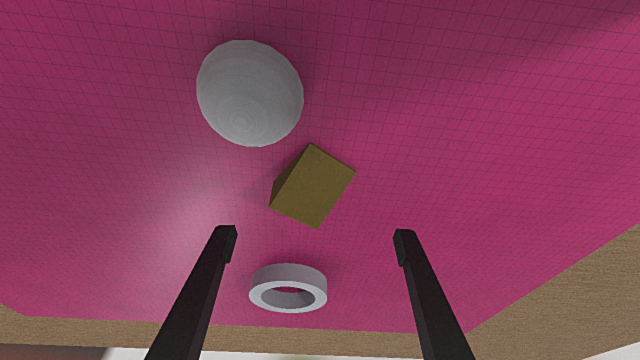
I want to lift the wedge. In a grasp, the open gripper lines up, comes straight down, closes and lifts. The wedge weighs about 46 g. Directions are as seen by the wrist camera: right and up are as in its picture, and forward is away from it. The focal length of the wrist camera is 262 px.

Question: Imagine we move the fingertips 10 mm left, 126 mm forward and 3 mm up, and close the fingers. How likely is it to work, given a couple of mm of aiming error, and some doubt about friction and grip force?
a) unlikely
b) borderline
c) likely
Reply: a

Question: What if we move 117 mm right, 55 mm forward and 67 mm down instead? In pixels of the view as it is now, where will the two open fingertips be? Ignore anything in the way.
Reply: [429, 310] and [538, 312]

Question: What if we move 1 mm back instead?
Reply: [236, 229] and [394, 233]
